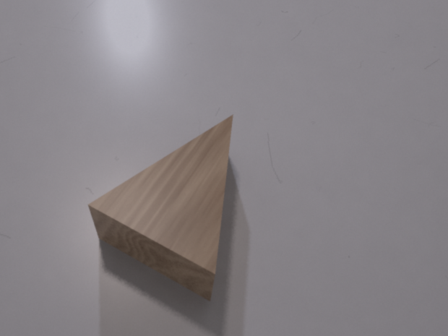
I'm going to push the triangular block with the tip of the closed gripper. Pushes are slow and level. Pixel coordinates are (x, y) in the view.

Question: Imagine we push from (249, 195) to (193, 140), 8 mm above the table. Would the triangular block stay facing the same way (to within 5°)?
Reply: No.
